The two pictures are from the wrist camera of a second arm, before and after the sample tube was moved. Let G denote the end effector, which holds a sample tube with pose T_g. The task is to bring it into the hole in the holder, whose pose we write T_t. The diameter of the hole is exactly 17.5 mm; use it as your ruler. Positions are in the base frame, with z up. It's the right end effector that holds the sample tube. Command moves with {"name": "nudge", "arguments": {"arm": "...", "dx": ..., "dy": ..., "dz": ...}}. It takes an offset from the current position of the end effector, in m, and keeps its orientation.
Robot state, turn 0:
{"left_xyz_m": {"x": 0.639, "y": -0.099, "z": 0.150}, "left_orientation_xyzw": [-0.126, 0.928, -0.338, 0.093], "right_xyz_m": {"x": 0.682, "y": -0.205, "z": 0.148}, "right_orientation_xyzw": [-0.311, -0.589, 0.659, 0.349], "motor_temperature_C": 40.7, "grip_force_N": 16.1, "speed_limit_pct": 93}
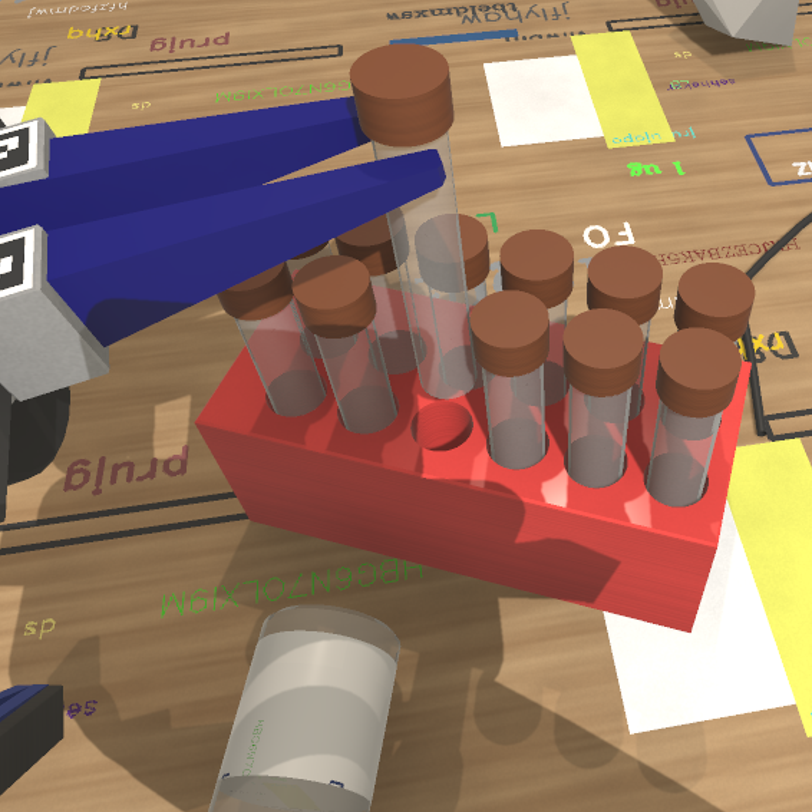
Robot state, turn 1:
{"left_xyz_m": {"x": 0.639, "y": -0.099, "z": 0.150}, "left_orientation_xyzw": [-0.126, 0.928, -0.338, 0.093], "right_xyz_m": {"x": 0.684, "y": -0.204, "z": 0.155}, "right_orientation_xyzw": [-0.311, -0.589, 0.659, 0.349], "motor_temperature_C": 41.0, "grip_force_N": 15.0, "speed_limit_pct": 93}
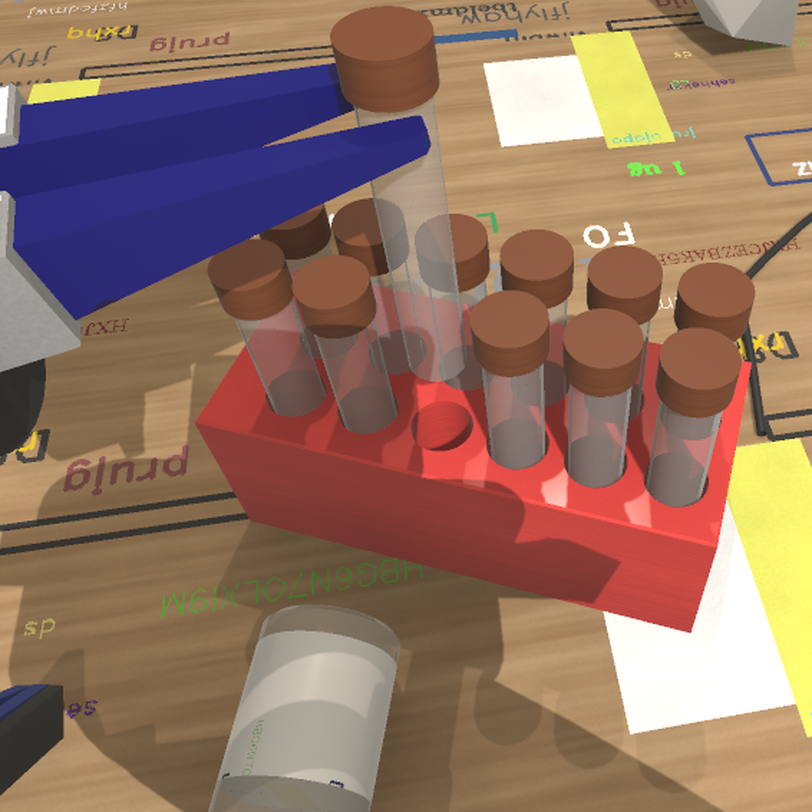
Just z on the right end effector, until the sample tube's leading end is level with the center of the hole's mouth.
{"name": "nudge", "arguments": {"arm": "right", "dx": 0.000, "dy": 0.000, "dz": -0.023}}
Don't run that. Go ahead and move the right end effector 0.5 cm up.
{"name": "nudge", "arguments": {"arm": "right", "dx": 0.000, "dy": 0.000, "dz": 0.005}}
